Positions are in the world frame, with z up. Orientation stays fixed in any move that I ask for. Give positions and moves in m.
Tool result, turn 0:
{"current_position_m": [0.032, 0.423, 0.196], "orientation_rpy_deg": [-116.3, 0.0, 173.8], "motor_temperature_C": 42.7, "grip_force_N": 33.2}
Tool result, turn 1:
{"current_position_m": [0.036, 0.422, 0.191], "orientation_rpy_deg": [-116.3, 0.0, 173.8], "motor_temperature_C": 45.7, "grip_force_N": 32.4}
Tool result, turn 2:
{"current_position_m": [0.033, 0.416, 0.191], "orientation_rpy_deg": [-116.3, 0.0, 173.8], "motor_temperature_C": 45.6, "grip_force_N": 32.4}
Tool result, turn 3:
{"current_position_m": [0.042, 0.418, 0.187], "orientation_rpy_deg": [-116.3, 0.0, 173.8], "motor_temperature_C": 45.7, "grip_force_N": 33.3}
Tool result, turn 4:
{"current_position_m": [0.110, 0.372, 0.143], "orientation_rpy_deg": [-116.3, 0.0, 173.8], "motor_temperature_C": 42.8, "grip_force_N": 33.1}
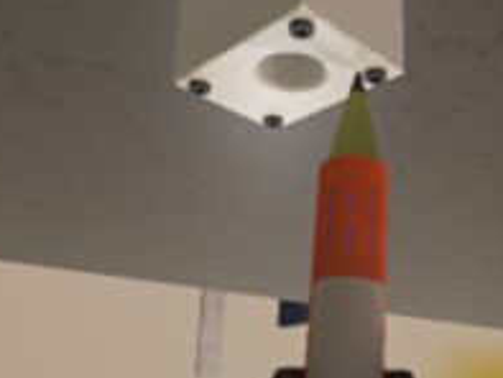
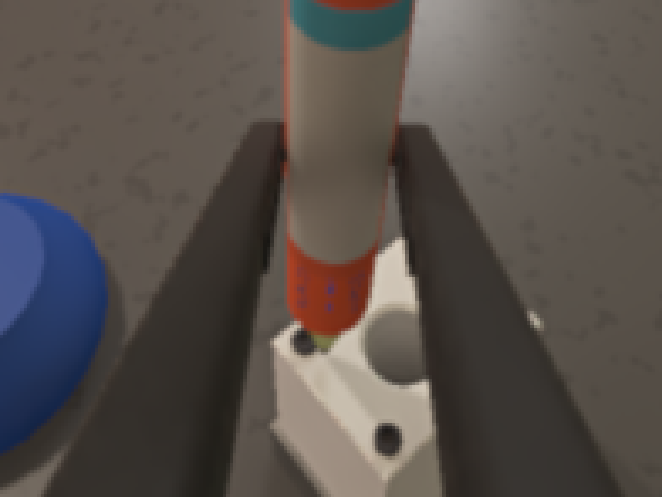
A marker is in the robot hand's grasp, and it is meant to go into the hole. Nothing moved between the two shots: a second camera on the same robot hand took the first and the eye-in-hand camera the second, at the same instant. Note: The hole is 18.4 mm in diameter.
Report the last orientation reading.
[-116.3, 0.0, 173.8]
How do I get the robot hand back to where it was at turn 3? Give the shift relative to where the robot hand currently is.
[-0.068, 0.046, 0.044]
